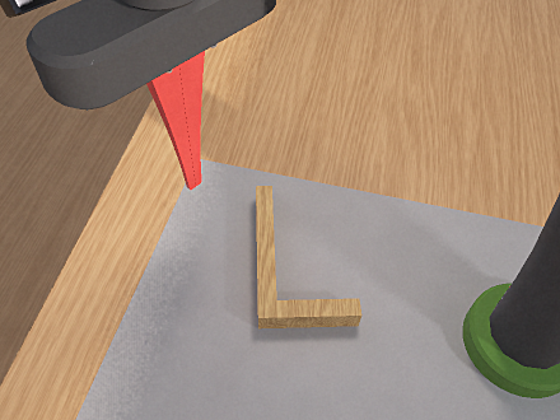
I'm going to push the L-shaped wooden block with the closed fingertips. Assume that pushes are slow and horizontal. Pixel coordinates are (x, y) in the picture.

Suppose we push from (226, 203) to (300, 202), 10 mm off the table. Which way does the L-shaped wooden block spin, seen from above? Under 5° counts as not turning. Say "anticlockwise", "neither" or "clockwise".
clockwise
